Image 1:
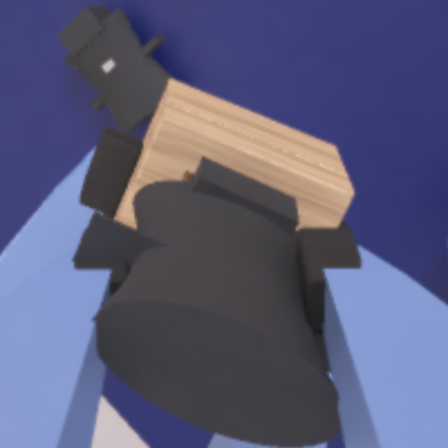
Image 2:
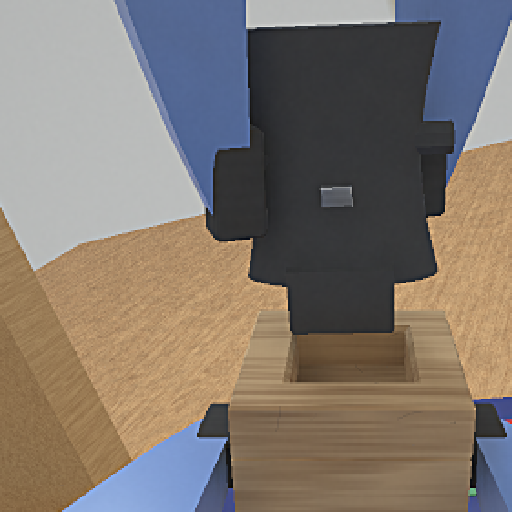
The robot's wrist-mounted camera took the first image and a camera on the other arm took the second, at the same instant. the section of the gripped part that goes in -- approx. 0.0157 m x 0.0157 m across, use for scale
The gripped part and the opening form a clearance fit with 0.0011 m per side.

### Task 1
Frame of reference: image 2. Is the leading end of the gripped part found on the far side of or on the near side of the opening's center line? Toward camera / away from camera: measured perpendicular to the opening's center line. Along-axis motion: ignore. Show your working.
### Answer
Image 2: tip at (344, 313), opening at (351, 351)
Image 1: tip at (227, 218), opening at (218, 244)
Let g be the gap along the axis, d the offset away from image 2's camera, and s the offset to the right in image 2
s ≈ -1.1 mm
In image 2 it looks 6.1 mm out along the axis: 0.89 g + 0.45 d = 6.1
In image 1 it looks -4.0 mm out along the axis: 0.43 g - 0.83 d + 0.36 s = -4.0
Solving: g = 3.7 mm, d = 6.3 mm
So: Far side

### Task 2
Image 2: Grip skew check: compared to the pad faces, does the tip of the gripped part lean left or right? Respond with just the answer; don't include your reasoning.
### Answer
Right

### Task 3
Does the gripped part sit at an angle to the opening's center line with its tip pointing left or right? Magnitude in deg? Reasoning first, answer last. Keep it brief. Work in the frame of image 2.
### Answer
Tip at (344, 313)
30 mm back along its center line: (335, 121)
If it were straight, that would be at (343, 121)
The difference has a component of 7.9 px left
At about 6.95 px/mm, that's 7.9 / 6.95 = 1.1 mm
Its rear end leans asin(1.1 / 30) = 2° that way, so its tip points right
So: Right, 2 degrees

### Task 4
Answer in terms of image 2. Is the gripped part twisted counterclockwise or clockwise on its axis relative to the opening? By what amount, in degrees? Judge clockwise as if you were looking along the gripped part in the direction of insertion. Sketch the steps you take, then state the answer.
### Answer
Across its tip, its midline runs from (298, 314) to (391, 312)
Matched to the opening, that would run from (298, 314) to (391, 311)
So it's rolled about 2° clockwise
So: Clockwise, 2 degrees

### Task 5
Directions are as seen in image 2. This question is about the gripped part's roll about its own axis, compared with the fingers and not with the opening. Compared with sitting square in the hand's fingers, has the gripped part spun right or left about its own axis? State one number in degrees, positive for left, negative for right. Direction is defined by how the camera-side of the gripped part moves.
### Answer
25

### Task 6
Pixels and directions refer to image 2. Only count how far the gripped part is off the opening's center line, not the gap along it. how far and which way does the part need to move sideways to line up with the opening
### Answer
1.1 mm right

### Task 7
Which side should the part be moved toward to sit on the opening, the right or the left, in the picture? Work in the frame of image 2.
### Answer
right

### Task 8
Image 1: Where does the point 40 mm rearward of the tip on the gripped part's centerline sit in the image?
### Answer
(219, 360)

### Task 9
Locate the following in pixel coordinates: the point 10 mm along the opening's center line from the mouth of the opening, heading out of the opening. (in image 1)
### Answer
(218, 273)

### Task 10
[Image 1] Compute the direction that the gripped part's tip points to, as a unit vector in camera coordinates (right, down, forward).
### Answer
[0.05, -0.28, 0.96]

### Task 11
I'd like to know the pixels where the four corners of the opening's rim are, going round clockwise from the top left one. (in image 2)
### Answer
(297, 327), (405, 327), (414, 379), (288, 379)

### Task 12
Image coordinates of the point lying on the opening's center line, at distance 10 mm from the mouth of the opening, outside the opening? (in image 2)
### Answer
(351, 291)

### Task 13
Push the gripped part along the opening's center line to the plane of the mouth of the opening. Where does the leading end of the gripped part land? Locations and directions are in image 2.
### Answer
(344, 334)

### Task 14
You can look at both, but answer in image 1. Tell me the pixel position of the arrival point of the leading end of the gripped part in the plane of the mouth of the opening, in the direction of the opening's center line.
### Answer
(227, 208)

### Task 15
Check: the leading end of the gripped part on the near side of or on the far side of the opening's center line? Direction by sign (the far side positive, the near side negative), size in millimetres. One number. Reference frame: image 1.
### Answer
-6.1

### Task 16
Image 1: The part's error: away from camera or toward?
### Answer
Toward the camera.
